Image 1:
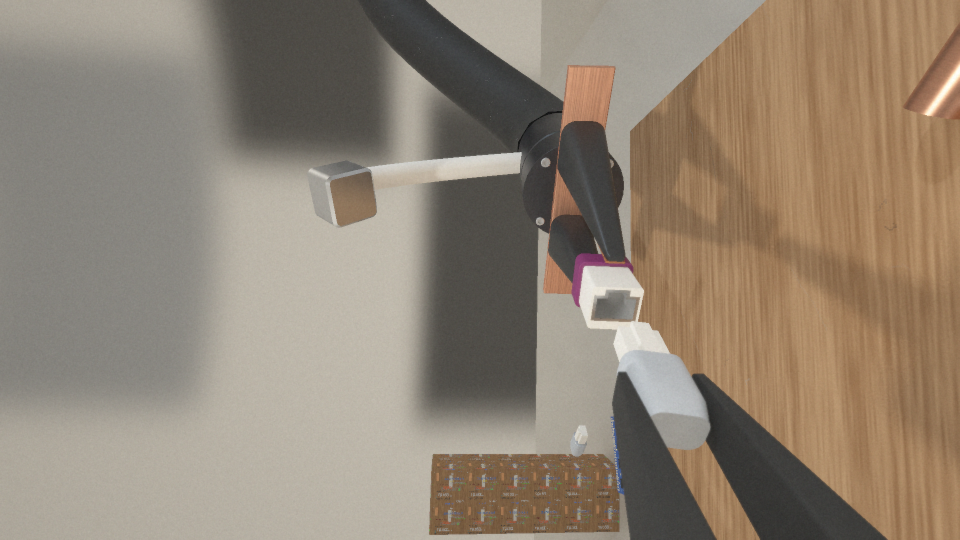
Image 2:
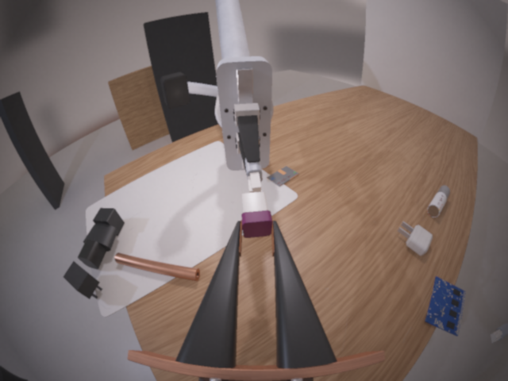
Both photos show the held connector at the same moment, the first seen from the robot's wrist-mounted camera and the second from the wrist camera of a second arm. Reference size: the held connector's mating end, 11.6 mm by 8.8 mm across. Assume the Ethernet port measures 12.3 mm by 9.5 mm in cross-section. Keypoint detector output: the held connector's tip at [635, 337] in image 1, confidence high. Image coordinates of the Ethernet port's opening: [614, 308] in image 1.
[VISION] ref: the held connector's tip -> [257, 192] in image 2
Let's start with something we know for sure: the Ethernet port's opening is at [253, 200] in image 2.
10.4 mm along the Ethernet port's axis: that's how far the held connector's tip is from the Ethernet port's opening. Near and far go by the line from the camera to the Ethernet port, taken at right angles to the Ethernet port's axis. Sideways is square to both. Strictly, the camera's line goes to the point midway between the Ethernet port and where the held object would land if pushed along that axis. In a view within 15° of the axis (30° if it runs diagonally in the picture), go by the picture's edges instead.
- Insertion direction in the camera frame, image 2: [0.10, 0.74, -0.66]
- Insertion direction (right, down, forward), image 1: [0.05, -0.42, 0.91]

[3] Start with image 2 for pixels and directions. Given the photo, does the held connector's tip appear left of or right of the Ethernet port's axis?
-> Right

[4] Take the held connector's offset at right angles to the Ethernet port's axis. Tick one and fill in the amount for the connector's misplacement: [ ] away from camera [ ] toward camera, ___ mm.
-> Away from camera, 4 mm

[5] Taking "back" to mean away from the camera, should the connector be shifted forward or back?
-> forward
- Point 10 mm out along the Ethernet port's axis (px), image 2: [252, 189]
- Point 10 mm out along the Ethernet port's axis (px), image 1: [623, 325]

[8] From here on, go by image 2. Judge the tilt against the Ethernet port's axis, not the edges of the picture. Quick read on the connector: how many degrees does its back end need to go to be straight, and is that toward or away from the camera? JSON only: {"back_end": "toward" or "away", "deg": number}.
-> {"back_end": "away", "deg": 2.9}

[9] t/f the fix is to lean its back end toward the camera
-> false
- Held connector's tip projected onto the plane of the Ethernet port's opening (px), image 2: [258, 203]

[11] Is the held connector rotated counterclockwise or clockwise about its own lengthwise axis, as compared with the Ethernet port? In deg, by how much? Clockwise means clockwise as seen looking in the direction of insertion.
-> Clockwise, 4.0°
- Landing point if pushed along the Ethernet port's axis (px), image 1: [625, 318]

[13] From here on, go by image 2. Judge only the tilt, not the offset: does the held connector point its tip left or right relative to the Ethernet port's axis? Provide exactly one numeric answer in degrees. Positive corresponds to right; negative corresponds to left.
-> -0.4
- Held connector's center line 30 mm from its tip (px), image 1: [666, 409]
